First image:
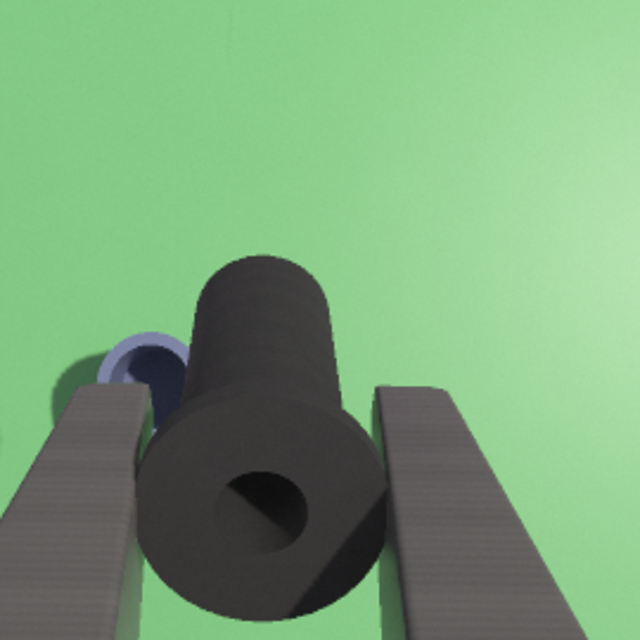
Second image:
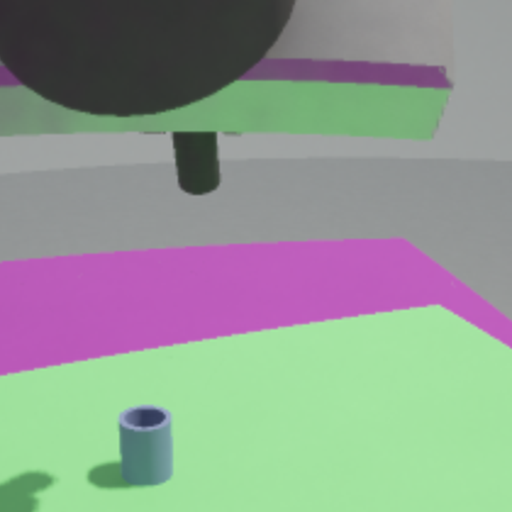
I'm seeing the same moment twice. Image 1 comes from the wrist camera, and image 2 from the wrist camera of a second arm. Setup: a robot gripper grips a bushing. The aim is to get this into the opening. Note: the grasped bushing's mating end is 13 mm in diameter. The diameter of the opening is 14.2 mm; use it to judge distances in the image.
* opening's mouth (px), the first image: (149, 386)
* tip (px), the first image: (262, 317)
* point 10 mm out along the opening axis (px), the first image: (144, 386)
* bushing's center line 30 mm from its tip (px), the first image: (261, 512)
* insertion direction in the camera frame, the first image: [0.00, 0.26, 0.96]
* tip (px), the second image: (199, 180)
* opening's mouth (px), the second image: (145, 417)
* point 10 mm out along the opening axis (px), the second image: (144, 391)
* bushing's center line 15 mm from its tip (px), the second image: (195, 144)
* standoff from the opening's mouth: 81.2 mm
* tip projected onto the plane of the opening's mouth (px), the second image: (200, 412)
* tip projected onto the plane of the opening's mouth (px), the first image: (255, 351)
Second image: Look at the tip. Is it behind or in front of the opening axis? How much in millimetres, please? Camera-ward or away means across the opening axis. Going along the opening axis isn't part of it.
behind, 2.9 mm
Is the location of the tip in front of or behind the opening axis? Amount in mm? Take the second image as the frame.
behind, 2.9 mm
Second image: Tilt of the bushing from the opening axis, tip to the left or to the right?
right
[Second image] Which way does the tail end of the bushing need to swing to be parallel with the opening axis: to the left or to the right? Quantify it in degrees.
right, 5 deg
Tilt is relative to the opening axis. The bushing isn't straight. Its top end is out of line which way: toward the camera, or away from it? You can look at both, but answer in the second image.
toward
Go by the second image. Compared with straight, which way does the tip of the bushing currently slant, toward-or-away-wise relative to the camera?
Away from the camera
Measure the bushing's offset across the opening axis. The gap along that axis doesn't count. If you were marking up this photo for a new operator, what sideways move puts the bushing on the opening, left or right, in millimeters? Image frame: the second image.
Left, 19.0 mm
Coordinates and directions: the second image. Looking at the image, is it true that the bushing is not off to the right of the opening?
No
